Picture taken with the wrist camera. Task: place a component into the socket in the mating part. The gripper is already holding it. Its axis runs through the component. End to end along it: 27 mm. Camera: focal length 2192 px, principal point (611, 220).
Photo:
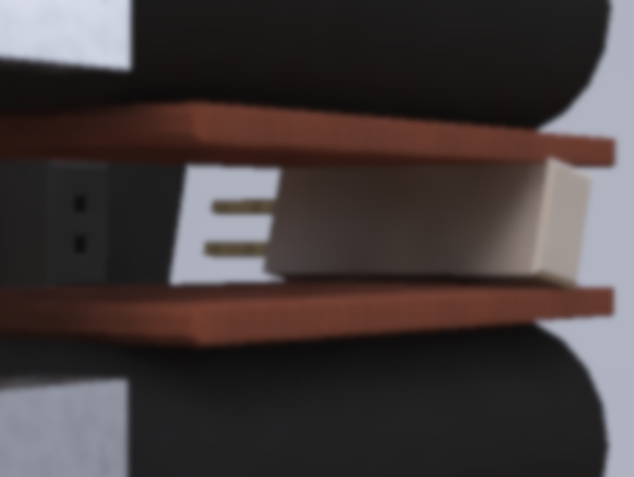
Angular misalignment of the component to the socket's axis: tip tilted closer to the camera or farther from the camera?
Farther

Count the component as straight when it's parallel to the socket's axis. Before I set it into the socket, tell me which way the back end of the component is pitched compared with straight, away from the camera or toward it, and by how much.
Toward the camera by 11°

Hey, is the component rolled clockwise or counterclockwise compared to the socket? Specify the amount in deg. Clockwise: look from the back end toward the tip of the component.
13° clockwise

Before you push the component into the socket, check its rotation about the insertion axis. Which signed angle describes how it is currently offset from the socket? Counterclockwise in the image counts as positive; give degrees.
-13°

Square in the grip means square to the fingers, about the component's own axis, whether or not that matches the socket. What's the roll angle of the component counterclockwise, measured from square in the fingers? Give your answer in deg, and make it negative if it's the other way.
-13

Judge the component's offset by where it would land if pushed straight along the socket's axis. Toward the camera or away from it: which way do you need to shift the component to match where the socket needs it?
Away

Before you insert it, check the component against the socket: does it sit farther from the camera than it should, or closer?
Closer
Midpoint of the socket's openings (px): (82, 225)
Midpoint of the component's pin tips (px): (212, 228)
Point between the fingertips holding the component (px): (445, 226)
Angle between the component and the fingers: 79°
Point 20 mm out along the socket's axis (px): (348, 227)
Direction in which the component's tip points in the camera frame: [-0.78, 0.01, 0.63]
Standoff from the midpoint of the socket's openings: 11.5 mm
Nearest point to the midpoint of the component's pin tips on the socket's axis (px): (230, 226)
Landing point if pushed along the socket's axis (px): (62, 227)
